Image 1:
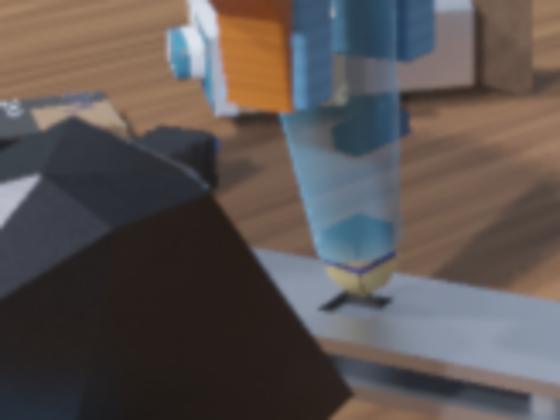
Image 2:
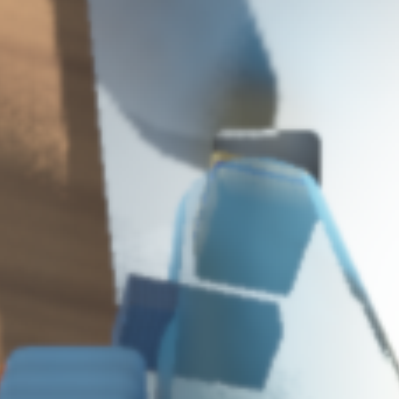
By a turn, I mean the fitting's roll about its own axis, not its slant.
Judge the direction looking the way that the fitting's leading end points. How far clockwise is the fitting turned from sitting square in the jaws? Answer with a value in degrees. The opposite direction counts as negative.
17.6
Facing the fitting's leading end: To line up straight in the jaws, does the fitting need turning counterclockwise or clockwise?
clockwise
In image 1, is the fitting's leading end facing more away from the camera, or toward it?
away
